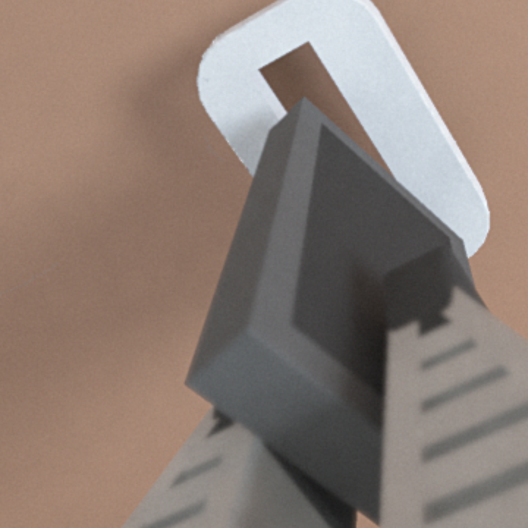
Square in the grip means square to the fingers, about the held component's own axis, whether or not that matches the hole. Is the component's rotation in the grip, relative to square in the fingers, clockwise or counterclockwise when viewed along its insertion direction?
Counterclockwise

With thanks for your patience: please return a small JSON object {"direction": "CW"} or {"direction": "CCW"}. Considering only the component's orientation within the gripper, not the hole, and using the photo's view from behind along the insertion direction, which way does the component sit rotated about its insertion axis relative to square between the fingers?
{"direction": "CCW"}

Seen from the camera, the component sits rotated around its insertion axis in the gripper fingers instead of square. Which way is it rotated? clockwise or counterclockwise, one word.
counterclockwise

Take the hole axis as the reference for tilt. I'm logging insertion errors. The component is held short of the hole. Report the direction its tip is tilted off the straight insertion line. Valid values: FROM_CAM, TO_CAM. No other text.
FROM_CAM

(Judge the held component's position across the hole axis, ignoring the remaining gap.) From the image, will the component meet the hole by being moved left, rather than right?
Yes

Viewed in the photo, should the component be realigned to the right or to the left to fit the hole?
Left

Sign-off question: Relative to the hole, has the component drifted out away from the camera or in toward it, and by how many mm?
Out away from the camera, 2.8 mm

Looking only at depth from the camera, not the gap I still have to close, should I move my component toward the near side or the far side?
Toward the near side.

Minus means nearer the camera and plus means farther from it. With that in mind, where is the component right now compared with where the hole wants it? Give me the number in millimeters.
+2.8 mm

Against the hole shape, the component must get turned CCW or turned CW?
CW
